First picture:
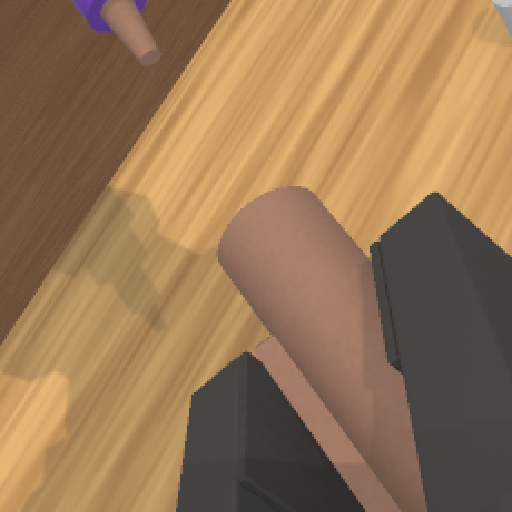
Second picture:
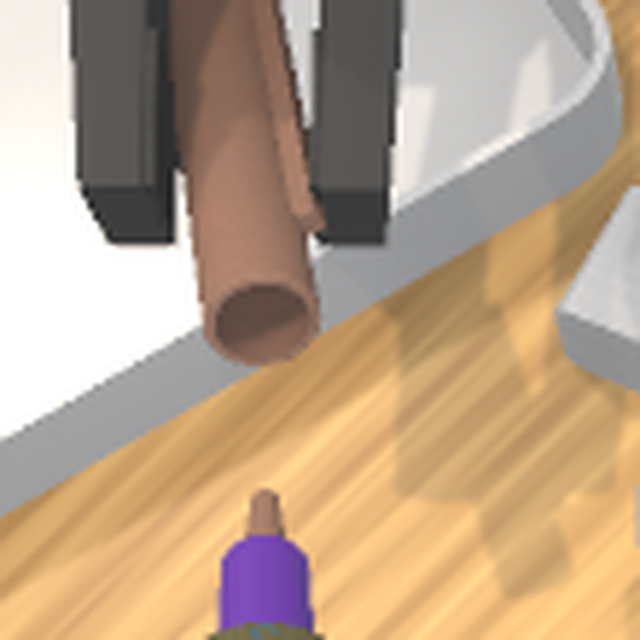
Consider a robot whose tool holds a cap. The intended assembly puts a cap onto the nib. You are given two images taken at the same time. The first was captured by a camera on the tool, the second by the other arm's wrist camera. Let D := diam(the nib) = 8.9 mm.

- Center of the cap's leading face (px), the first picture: (267, 229)
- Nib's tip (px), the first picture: (150, 58)
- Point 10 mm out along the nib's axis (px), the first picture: (190, 117)
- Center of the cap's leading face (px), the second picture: (262, 323)
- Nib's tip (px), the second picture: (265, 500)
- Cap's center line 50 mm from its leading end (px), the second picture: (216, 43)
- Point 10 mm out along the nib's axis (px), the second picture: (264, 431)
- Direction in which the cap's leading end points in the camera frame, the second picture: [0.15, 0.81, -0.56]
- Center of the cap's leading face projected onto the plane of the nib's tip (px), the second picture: (263, 498)
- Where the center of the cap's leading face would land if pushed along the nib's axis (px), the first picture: (150, 56)
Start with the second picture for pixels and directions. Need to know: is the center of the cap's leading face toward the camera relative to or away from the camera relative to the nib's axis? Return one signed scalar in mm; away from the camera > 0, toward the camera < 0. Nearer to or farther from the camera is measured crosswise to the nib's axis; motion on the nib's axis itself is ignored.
-0.2
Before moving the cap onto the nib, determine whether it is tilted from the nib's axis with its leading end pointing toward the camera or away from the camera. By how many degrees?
Away, 6°
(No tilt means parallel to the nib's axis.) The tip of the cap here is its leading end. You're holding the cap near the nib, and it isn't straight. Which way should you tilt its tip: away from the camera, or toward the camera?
toward
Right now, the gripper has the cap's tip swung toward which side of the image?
Right
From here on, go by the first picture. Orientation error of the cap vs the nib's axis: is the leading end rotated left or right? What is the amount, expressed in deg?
Left, 3°
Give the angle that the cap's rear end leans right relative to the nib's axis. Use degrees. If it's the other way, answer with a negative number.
3
